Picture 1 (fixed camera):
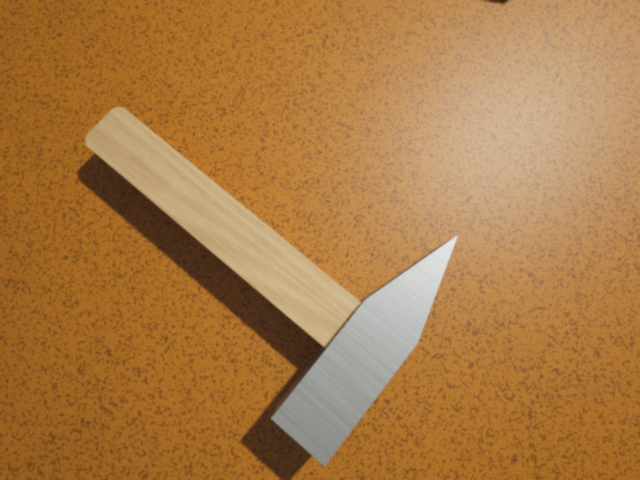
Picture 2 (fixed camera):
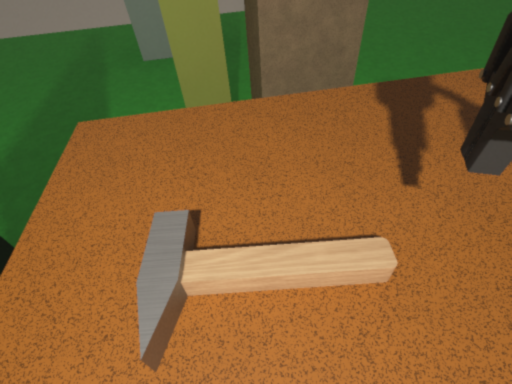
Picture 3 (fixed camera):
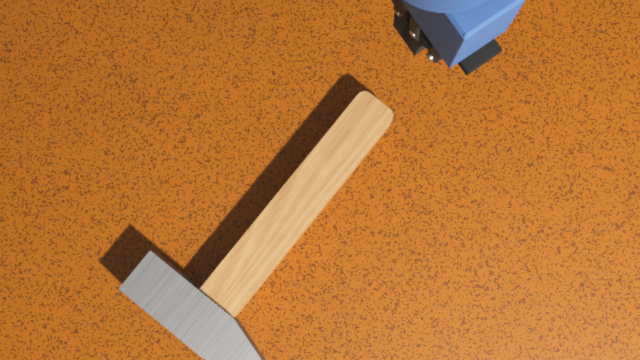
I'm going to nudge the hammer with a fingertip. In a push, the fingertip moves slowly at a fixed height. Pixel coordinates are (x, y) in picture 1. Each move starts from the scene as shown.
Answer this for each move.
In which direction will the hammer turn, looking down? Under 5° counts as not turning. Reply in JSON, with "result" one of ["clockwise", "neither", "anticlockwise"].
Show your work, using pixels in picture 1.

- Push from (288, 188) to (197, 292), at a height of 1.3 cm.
Center of mass: (349, 340)
Looking along the push, its line passes 7.5 cm right of the center of mass.
Pushing on the right turns it counterclockwise.
Answer: {"result": "anticlockwise"}

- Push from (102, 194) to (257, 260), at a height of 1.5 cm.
Center of mass: (349, 340)
Looking along the push, its line passes 1.8 cm left of the center of mass.
Pushing on the left turns it clockwise.
Answer: {"result": "clockwise"}
